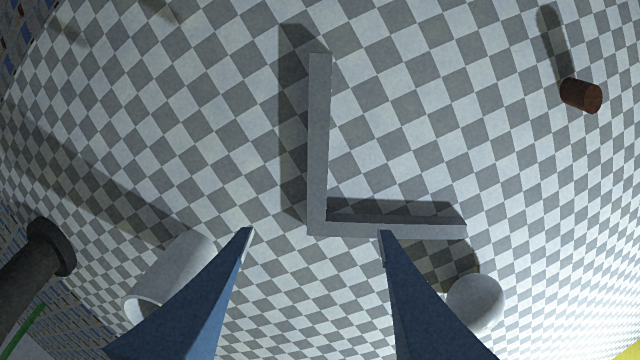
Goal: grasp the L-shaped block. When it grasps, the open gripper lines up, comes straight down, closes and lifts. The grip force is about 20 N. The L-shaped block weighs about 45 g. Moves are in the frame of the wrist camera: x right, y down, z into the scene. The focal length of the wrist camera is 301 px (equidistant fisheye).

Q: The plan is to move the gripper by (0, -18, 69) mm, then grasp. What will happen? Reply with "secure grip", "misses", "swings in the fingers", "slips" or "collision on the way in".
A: secure grip

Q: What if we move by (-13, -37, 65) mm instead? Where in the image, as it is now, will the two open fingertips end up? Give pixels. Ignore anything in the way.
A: (255, 167) and (344, 168)

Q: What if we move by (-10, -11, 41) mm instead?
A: (253, 203) and (352, 205)
